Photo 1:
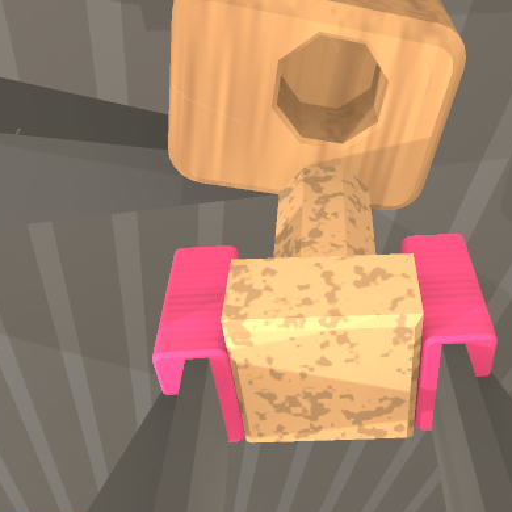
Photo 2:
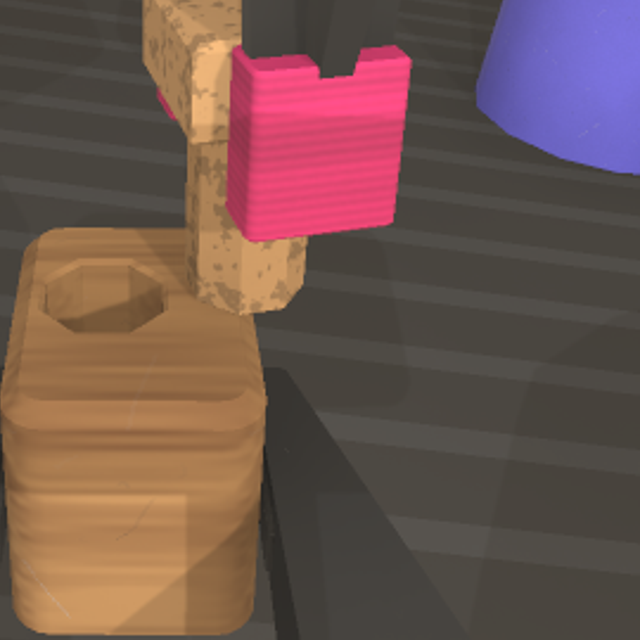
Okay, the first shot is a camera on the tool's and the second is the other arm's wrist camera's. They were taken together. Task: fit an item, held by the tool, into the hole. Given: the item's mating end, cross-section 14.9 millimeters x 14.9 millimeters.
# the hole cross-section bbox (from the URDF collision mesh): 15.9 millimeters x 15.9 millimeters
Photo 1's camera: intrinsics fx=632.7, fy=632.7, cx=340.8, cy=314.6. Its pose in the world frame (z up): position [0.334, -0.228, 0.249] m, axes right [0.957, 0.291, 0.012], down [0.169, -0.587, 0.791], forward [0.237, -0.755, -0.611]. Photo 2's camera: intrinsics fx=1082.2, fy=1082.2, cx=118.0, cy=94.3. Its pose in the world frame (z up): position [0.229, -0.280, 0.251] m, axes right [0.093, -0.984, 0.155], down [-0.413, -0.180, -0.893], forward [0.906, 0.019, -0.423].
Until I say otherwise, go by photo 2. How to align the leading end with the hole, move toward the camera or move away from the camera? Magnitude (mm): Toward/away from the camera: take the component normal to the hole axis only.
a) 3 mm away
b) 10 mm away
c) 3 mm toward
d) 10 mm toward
c
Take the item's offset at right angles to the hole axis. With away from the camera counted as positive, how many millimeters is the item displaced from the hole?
3 mm
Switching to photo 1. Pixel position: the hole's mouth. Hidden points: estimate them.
[332, 94]
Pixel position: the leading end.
[325, 205]
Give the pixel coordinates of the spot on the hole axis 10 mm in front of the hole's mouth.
[336, 126]
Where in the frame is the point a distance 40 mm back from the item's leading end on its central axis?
[326, 384]
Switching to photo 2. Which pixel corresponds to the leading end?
[243, 280]
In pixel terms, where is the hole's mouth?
[103, 293]
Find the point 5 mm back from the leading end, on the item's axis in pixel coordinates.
[244, 249]
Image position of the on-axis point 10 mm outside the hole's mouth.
[102, 229]
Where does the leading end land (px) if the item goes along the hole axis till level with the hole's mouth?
[243, 282]
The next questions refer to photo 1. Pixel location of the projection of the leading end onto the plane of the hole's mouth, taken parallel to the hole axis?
[324, 203]
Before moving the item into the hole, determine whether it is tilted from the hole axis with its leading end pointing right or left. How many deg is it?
Right, 2°
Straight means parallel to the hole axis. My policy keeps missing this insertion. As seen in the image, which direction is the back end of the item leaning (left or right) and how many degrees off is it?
Left, 2 degrees
